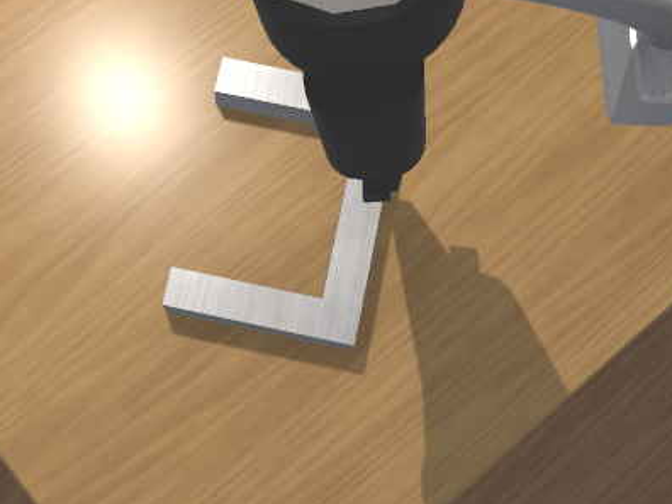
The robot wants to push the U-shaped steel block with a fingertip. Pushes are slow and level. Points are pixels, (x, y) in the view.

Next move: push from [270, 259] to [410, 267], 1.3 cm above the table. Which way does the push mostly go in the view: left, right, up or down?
right

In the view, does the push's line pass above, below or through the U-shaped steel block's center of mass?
Below it

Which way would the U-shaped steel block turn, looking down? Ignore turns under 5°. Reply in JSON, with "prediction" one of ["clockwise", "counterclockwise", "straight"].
{"prediction": "counterclockwise"}
